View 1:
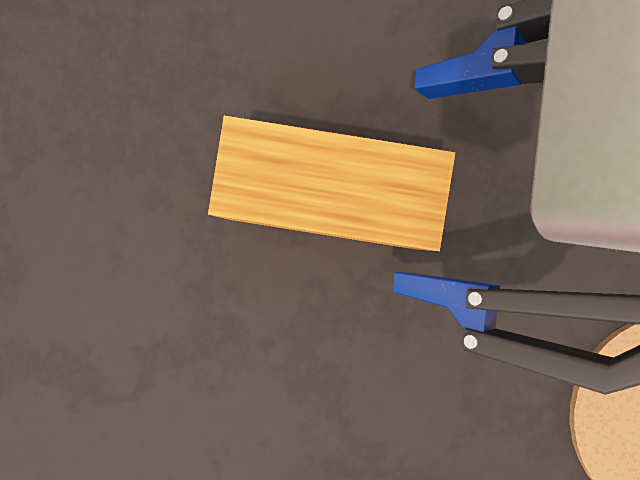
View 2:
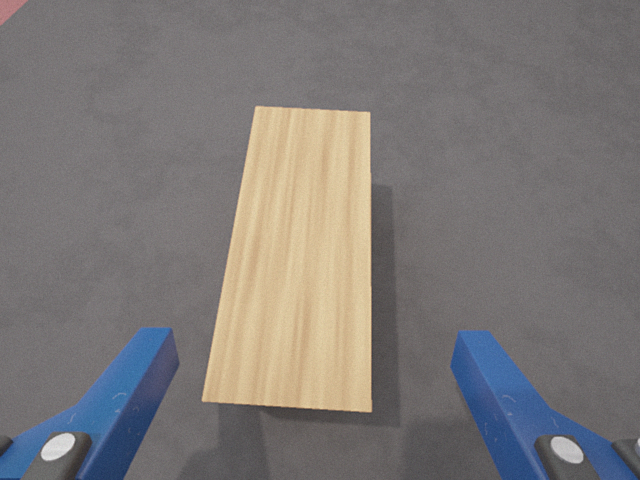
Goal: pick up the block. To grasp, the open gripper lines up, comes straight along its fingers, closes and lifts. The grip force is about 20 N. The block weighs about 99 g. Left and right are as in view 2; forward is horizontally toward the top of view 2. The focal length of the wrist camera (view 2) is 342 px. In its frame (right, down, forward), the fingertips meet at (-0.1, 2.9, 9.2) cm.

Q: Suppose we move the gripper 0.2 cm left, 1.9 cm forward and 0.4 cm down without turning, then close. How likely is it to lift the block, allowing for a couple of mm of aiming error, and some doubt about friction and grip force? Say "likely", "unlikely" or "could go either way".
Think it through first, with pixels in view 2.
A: Open fingertips: (185, 284) and (432, 286)
Their height above the table: 3.3 cm
Way in: clear.
The fingers overlap it by 2.2 cm from their tips.
Width at the pads: 4.0 cm
Once gripped, the pads press on it head-on.
Weight: about 99 g
Center of mass: (304, 255)
The pads can hold that.
Answer: likely

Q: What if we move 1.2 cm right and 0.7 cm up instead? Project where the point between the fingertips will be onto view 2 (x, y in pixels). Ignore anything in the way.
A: (363, 343)

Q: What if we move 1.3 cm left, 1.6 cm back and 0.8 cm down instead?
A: (267, 414)

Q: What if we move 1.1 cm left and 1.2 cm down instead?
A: (279, 353)
